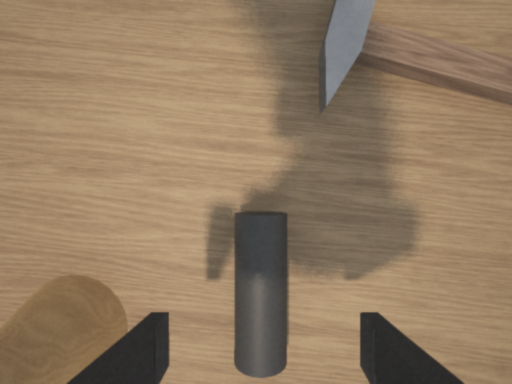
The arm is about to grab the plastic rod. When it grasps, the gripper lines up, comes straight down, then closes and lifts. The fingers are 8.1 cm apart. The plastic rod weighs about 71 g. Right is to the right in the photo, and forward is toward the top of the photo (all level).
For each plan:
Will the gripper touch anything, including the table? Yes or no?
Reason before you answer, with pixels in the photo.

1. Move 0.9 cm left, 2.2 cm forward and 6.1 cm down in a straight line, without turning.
Path of the gripper's tip: (263, 338) to (248, 254)
Height above the table: 7.6 cm to 1.5 cm
Nothing is in the way.
Answer: No
